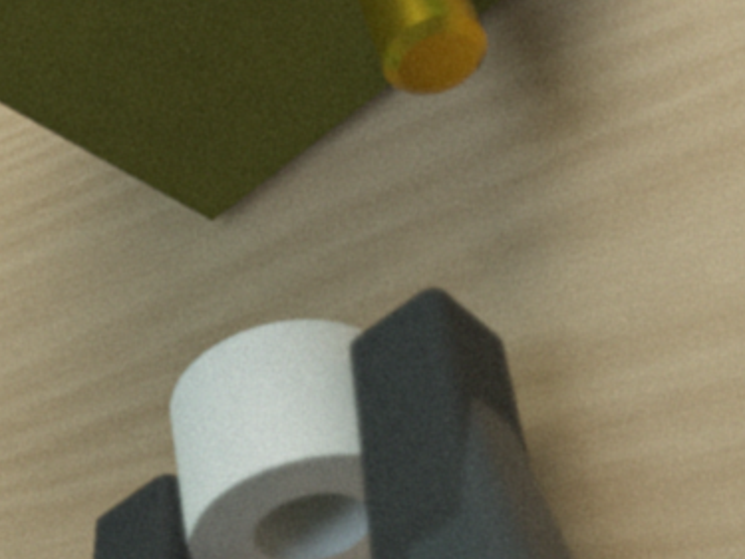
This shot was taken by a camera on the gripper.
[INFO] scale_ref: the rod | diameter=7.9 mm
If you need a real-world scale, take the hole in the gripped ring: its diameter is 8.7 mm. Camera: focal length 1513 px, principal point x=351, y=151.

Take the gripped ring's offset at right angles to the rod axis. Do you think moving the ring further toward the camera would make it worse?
No

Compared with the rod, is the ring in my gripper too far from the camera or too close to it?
It's too far from the camera.

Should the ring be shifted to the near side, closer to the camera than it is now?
Yes

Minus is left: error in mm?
-18.4 mm

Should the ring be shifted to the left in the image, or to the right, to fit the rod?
It should be shifted to the right.

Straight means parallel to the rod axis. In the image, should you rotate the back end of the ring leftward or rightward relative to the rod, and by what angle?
Rightward, 2°

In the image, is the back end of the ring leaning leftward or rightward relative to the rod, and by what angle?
Leftward, 2°

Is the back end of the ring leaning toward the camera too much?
Yes

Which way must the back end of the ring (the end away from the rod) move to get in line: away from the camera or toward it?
Away from the camera

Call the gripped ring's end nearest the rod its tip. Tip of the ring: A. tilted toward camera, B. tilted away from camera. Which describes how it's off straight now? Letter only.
B
